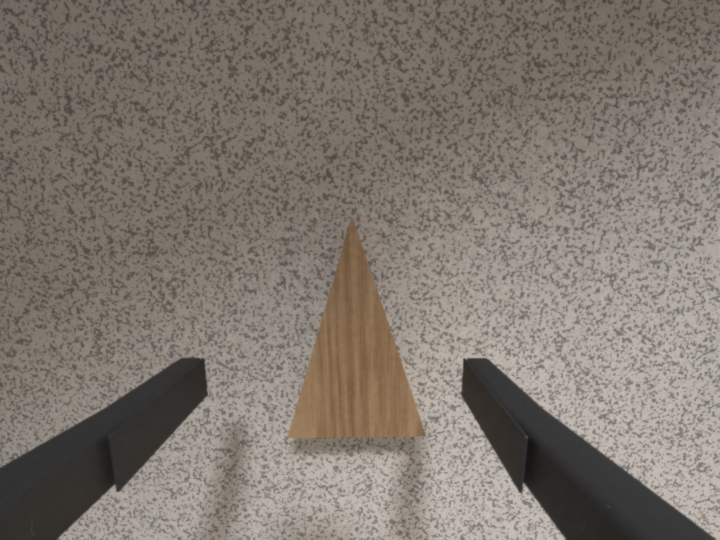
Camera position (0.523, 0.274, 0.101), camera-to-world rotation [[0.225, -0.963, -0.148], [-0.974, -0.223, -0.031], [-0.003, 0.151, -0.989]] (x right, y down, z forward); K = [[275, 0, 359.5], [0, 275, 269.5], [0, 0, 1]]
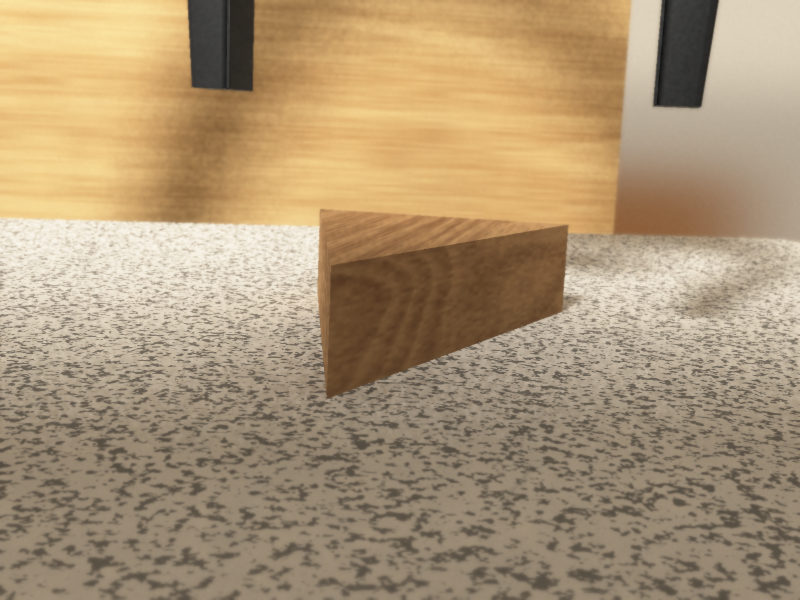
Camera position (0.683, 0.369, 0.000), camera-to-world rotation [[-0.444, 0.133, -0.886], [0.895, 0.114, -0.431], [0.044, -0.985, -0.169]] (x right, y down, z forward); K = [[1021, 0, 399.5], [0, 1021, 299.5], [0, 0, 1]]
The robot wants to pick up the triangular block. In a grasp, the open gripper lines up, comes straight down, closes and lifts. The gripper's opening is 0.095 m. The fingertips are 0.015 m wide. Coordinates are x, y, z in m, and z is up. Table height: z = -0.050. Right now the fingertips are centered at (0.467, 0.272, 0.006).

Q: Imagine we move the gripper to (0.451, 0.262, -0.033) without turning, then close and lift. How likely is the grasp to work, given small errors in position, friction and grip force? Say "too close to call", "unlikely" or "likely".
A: likely

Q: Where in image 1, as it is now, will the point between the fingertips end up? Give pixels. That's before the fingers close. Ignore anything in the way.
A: (352, 369)
